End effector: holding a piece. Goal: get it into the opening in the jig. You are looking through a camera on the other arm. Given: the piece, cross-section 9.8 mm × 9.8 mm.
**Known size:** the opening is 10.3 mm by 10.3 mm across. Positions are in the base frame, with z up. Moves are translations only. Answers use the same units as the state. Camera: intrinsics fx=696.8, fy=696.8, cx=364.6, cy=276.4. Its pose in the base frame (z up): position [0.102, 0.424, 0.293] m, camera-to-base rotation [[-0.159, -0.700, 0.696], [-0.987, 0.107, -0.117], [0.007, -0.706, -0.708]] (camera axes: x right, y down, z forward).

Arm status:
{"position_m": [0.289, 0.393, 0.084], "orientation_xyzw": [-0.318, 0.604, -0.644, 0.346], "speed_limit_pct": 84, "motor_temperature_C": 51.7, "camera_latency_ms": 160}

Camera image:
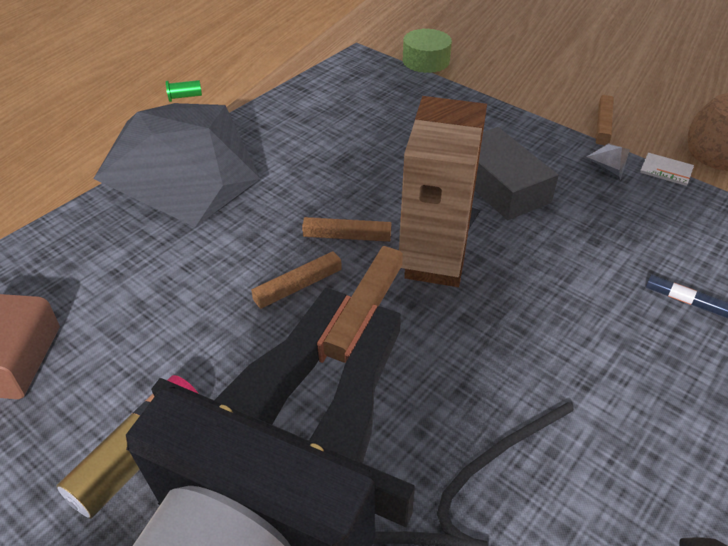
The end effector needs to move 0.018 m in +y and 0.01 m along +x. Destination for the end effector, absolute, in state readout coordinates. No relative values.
[0.299, 0.411, 0.084]
